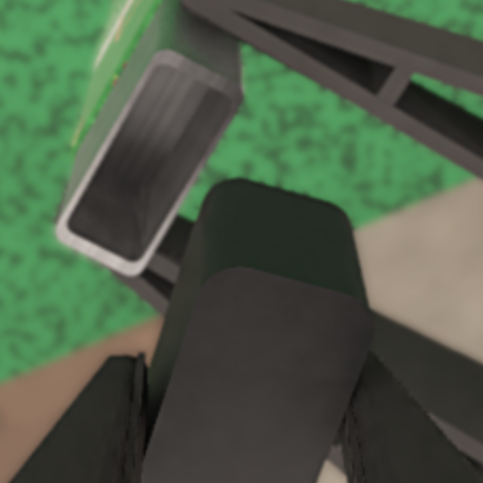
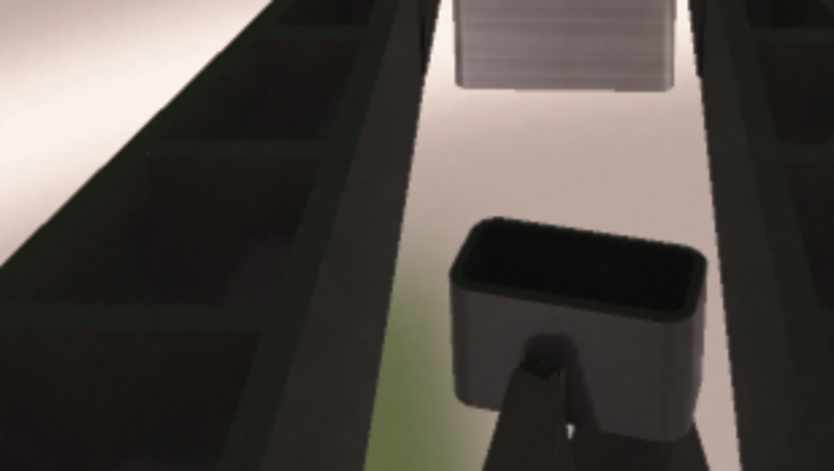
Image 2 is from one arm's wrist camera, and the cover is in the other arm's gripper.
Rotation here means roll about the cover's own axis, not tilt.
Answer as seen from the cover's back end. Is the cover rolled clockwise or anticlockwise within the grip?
clockwise

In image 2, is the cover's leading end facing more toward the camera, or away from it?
toward

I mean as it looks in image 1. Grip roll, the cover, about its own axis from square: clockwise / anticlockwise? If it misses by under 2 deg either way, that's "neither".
clockwise

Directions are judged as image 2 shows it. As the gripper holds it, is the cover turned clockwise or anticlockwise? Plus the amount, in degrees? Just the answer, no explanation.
18 deg anticlockwise
